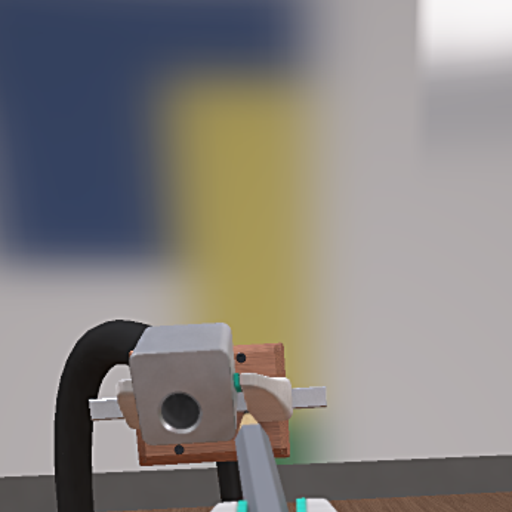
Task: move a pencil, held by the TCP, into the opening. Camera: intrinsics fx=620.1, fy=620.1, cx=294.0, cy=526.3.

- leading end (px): (246, 411)
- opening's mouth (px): (180, 412)
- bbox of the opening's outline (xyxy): [160, 394, 199, 430]
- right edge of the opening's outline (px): (199, 415)
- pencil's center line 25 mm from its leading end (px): (252, 440)
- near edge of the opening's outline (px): (181, 394)
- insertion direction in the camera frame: [-0.07, -0.52, 0.85]
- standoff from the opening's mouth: 0.2 mm
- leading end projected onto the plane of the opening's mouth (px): (246, 411)
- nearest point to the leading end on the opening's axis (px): (180, 413)
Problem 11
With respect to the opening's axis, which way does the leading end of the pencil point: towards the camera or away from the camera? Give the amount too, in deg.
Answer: 1 deg away
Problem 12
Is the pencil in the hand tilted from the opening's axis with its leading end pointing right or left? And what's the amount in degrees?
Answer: 4 deg left
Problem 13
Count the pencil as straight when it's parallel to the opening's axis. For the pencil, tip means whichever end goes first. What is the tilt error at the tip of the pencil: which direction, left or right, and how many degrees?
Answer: Left, 4°
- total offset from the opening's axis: 22.5 mm
